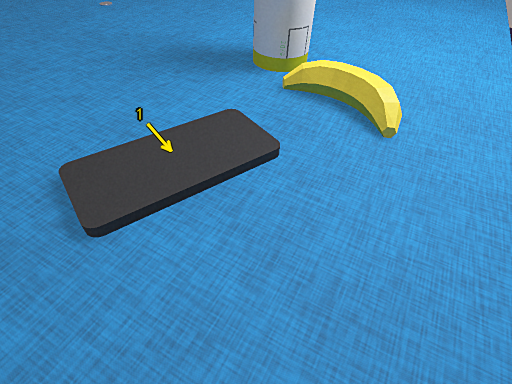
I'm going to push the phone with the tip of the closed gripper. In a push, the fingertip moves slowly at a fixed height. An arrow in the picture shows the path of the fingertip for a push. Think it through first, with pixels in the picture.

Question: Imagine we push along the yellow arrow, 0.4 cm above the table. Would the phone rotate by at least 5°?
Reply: Center of mass: [177, 160]
Path: [148, 124] to [170, 150]
Looking along the push, its line passes 0.1 cm left of the center of mass.
That leaves almost no lever to turn it.
Answer: No
